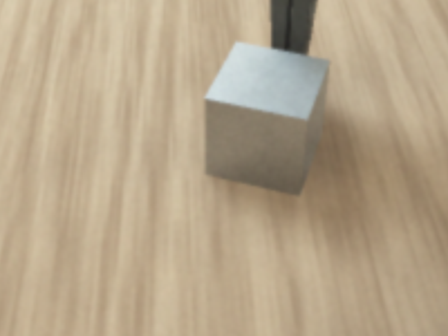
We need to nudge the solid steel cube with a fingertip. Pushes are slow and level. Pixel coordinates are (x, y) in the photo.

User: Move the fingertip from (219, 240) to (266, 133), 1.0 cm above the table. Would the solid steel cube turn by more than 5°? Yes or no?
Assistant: No
